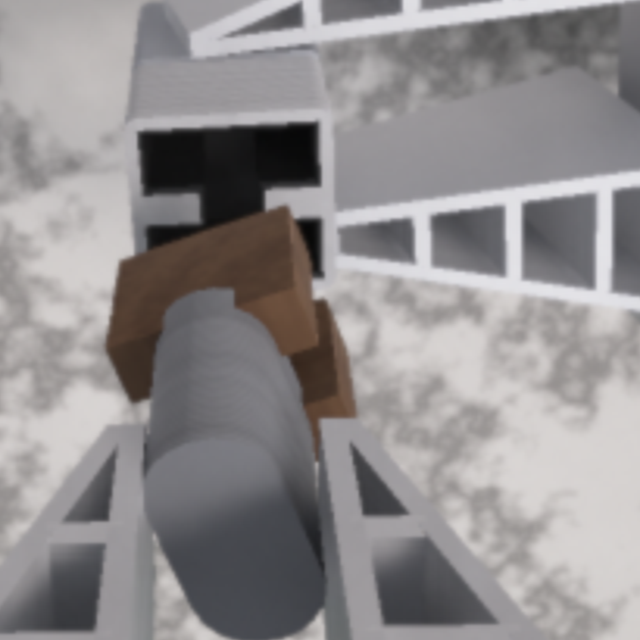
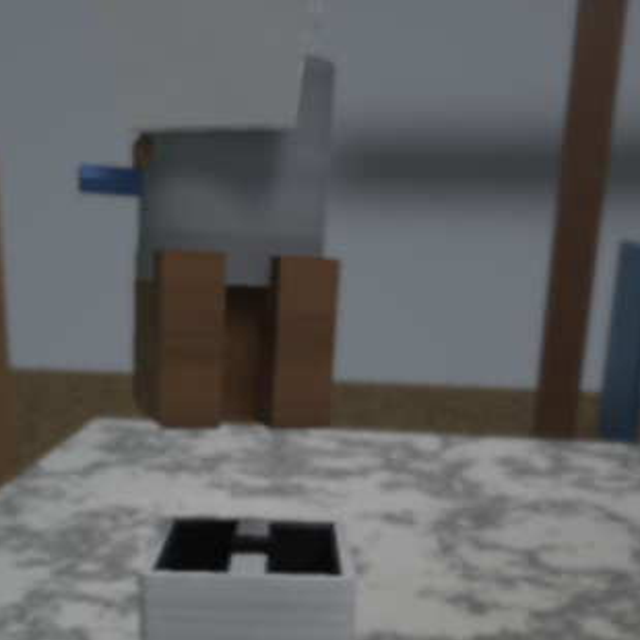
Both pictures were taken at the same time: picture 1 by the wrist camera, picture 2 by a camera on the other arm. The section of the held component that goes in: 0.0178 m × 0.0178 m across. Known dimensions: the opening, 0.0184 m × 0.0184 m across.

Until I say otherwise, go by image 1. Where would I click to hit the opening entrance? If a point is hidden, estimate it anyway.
[232, 206]
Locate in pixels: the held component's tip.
[234, 301]
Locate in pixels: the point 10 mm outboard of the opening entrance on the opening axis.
[234, 252]
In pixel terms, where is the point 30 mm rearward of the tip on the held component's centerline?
[234, 491]
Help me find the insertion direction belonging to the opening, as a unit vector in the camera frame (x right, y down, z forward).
[0.02, -0.41, 0.91]
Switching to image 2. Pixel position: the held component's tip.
[224, 416]
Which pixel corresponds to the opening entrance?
[251, 544]
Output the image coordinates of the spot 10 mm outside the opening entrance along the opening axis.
[252, 458]
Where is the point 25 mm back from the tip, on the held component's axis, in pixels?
[234, 178]
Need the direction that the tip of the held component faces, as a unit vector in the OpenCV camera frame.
[-0.05, 0.98, 0.21]
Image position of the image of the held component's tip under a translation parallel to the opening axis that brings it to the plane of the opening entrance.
[224, 543]
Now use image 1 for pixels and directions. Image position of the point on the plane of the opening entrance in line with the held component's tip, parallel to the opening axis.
[232, 230]
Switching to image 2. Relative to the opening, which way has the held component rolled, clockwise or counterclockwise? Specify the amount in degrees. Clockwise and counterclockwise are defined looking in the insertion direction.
counterclockwise, 18°
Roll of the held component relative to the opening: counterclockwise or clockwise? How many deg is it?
counterclockwise, 18°
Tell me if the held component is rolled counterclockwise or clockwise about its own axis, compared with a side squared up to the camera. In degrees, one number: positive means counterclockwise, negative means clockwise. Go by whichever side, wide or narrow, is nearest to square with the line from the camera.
14
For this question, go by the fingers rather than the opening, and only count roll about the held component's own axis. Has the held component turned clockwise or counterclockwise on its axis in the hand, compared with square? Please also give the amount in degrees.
counterclockwise, 20°
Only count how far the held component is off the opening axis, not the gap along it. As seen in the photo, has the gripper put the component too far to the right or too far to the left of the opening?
It has put it too far to the left.
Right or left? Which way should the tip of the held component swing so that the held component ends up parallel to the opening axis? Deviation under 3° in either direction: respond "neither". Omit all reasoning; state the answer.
neither
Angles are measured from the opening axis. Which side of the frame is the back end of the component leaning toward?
Right
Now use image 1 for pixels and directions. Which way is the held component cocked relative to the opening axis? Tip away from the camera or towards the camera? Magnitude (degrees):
away, 2°
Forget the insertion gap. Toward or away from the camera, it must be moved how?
Toward the camera
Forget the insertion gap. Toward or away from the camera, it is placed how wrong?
Too far away from the camera
